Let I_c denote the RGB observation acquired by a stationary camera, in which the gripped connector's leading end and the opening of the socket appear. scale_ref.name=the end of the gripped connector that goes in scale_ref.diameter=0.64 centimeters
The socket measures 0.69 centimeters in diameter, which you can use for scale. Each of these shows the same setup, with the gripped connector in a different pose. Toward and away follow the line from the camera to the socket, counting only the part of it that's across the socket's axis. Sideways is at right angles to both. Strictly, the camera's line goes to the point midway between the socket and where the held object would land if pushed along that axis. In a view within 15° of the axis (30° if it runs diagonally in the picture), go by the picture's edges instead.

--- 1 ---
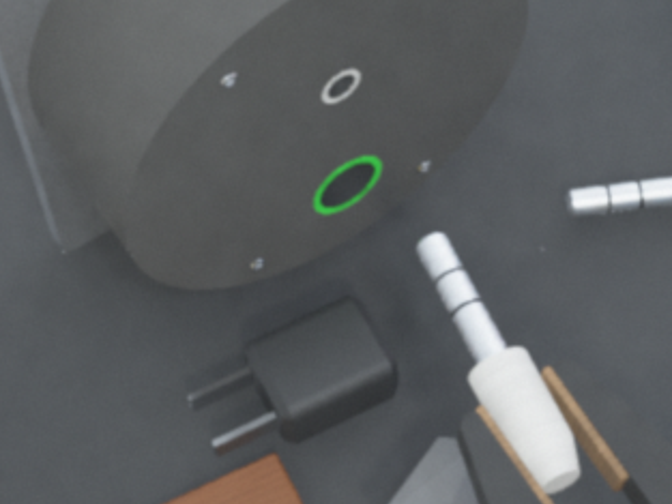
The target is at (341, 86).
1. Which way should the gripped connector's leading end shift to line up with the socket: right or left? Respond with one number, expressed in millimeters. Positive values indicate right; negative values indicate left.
5.3
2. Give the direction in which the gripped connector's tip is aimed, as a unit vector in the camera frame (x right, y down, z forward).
[-0.40, -0.79, 0.46]

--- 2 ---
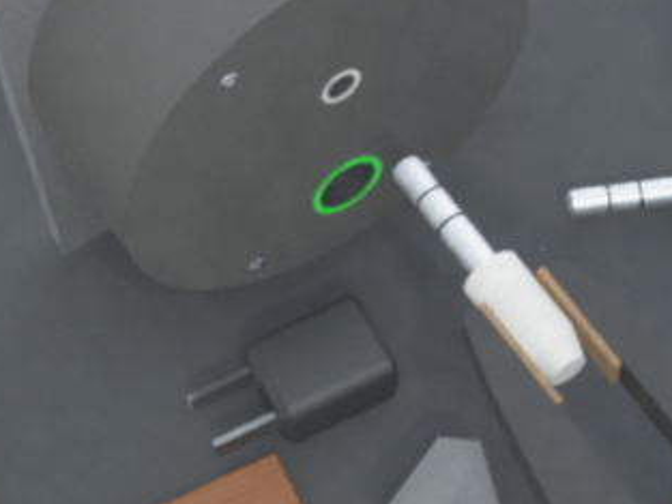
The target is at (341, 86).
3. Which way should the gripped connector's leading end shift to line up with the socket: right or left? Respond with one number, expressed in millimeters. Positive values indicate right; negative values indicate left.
0.0
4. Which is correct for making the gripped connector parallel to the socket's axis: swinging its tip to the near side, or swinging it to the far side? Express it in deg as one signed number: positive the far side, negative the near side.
0
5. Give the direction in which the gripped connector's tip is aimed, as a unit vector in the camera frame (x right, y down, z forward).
[-0.54, -0.72, 0.43]

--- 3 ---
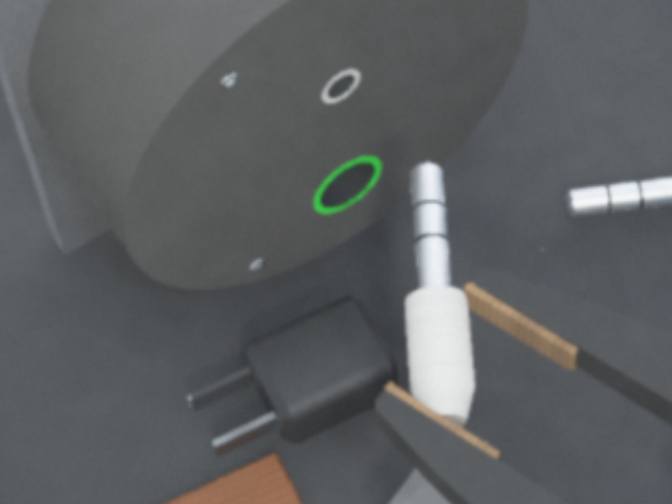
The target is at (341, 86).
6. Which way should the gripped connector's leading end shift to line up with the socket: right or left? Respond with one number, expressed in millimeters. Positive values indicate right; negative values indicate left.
-3.0
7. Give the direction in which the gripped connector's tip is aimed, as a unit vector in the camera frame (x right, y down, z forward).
[-0.04, -0.88, 0.47]

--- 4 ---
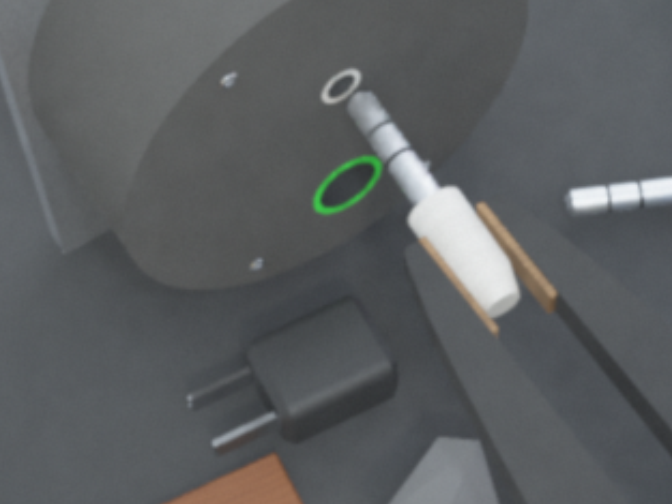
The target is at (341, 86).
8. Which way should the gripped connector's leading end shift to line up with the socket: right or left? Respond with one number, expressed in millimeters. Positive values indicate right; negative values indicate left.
-1.1
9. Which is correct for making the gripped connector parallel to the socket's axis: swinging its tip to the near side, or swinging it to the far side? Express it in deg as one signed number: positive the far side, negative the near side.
1
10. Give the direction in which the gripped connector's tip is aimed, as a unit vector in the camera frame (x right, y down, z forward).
[-0.50, -0.76, 0.41]

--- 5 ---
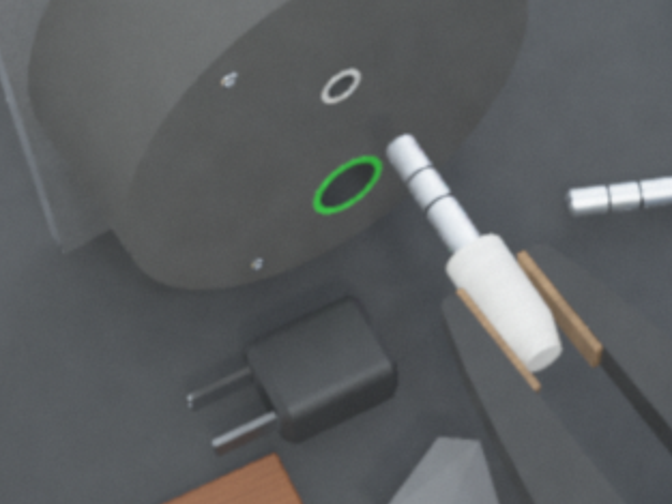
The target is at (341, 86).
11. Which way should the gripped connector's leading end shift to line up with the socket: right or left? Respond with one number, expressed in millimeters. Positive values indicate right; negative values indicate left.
-1.7
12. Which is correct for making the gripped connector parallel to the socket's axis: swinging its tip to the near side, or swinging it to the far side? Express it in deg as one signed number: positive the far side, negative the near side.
-3
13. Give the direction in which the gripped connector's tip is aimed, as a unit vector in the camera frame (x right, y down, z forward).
[-0.47, -0.75, 0.46]

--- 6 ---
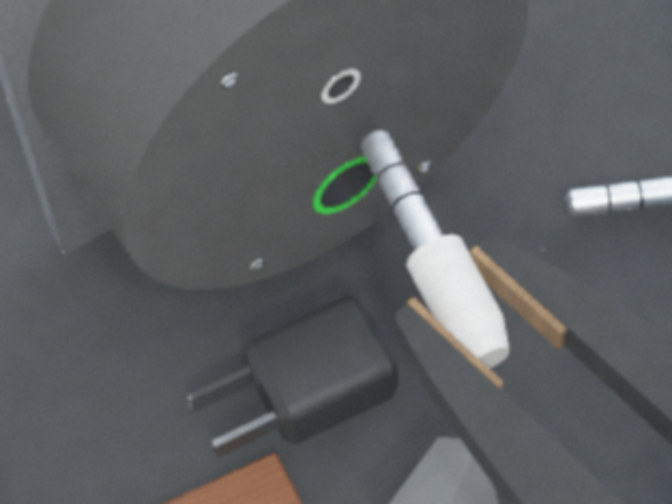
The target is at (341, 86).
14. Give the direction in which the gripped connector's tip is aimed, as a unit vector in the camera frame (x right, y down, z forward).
[-0.40, -0.80, 0.45]

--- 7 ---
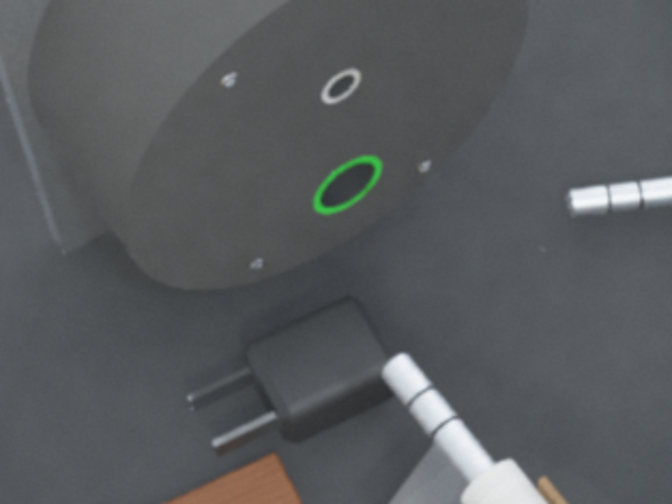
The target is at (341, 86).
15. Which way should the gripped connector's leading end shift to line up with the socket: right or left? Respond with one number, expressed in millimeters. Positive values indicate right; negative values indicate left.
25.3
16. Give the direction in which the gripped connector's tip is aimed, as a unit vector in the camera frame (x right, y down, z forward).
[-0.56, -0.71, 0.42]

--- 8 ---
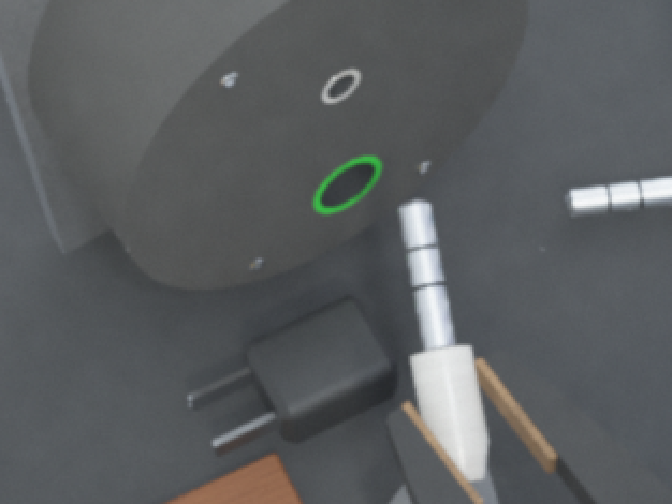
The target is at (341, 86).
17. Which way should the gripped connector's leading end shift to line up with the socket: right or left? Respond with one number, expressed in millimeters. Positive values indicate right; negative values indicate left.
3.2
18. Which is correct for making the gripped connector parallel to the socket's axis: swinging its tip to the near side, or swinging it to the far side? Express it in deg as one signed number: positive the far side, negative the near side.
14
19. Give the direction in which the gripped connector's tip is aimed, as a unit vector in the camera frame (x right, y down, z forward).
[-0.17, -0.98, 0.14]
